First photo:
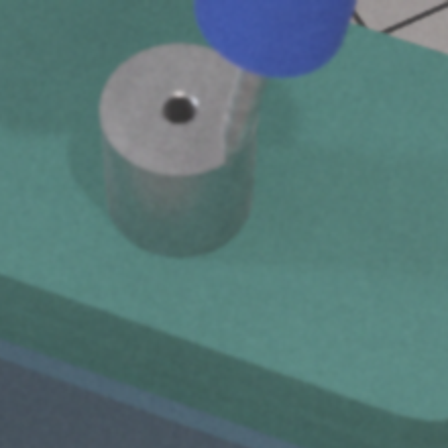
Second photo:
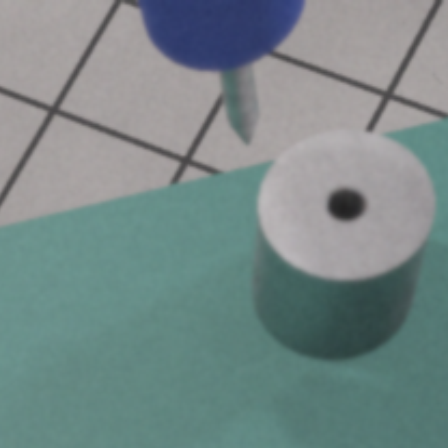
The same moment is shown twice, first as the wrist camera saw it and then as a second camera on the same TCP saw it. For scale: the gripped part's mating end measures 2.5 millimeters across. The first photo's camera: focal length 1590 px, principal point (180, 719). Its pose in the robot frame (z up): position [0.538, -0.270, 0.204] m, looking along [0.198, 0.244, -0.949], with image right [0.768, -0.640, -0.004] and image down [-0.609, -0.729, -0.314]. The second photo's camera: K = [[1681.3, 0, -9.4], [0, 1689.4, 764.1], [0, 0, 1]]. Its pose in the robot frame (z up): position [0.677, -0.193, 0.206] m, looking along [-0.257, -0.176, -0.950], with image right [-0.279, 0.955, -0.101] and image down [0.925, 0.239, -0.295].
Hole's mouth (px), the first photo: (179, 108)
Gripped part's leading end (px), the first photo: (226, 164)
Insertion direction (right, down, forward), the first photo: [0.00, 0.31, 0.95]
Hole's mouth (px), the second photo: (346, 203)
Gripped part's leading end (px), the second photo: (248, 143)
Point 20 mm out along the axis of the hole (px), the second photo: (376, 18)
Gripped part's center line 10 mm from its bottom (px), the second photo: (234, 64)
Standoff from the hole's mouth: 0.3 cm
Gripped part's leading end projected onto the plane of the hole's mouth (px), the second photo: (246, 164)
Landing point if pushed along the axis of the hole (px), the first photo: (226, 183)

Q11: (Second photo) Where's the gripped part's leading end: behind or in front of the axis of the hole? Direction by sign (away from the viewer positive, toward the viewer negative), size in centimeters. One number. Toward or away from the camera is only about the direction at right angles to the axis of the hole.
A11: 0.3

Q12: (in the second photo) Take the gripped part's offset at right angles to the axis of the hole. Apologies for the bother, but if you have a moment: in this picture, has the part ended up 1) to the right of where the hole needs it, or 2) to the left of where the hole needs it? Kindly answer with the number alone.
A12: 2

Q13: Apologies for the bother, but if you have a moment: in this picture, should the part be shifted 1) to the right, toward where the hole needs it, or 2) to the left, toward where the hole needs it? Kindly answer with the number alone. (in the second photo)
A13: 1

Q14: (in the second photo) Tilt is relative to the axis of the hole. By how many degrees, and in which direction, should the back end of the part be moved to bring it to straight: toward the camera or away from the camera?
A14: 5.5°, away from the camera

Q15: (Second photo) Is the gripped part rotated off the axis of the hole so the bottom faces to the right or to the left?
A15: Right

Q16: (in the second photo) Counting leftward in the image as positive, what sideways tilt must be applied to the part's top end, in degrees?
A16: -7.3°

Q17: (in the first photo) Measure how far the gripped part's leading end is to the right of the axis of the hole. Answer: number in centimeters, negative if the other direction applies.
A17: 0.4
